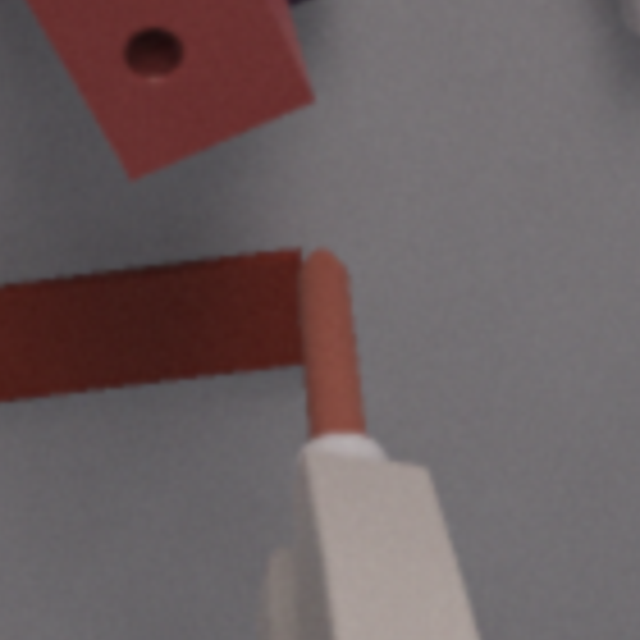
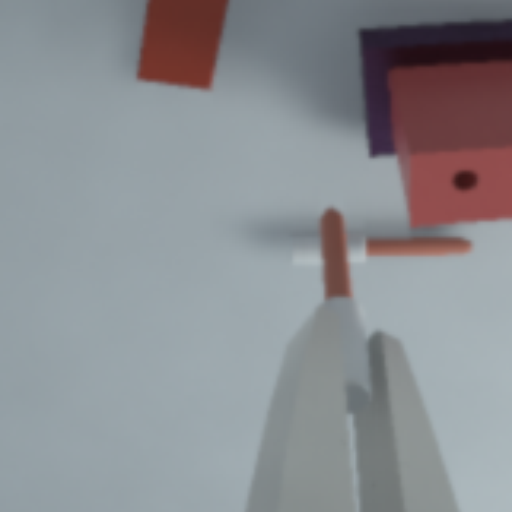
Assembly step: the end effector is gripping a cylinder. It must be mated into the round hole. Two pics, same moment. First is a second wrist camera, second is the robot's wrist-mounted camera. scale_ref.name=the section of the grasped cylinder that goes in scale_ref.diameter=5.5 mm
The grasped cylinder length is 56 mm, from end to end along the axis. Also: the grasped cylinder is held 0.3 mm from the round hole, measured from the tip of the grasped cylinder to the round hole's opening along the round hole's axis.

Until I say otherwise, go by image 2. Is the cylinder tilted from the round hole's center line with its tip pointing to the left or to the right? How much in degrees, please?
Left, 1 deg
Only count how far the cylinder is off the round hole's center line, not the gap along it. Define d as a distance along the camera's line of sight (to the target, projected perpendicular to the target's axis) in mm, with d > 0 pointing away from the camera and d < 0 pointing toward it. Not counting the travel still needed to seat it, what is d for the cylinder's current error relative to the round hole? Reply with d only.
2.0
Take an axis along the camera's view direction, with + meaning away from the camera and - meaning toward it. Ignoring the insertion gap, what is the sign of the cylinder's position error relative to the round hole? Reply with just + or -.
+
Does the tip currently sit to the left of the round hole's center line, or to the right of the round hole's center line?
Left
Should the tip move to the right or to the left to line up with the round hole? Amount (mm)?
Right, 30.4 mm
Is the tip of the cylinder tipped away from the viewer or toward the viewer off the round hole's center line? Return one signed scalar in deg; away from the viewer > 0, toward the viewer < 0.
+5
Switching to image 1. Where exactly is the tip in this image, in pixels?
(321, 259)
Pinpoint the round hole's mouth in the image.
(153, 55)
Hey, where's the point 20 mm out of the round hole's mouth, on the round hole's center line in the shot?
(165, 152)
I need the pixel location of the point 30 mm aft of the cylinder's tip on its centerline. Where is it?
(338, 442)
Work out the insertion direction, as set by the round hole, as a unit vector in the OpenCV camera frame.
[-0.08, -0.68, 0.73]
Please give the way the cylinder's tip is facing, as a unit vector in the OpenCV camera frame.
[0.00, -0.71, 0.71]
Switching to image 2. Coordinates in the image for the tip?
(331, 212)
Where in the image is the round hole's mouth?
(465, 180)
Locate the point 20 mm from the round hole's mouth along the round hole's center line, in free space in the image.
(482, 241)
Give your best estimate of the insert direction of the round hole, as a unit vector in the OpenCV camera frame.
[-0.01, -0.76, 0.64]
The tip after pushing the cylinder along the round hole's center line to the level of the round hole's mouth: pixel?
(331, 211)
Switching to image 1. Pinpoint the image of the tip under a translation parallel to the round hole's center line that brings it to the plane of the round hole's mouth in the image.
(320, 257)
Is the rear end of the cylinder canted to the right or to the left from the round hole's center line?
Left
